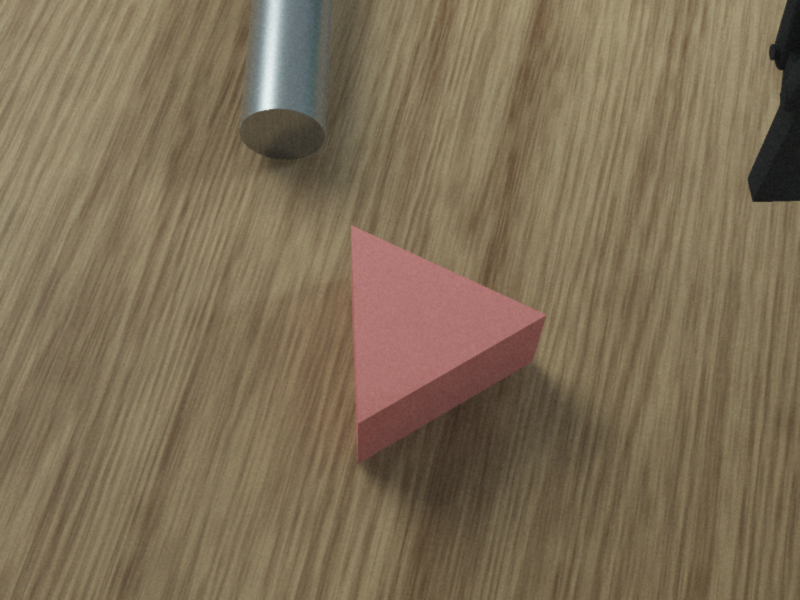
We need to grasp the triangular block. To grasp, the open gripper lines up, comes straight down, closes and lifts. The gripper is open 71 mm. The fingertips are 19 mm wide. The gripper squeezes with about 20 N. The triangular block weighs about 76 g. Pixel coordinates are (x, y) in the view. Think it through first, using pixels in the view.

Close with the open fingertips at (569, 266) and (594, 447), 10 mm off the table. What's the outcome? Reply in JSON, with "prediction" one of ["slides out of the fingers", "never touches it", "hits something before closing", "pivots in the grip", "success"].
Way in: clear.
Between the pads: nothing. They close 6 mm to the side of it.
Answer: {"prediction": "never touches it"}
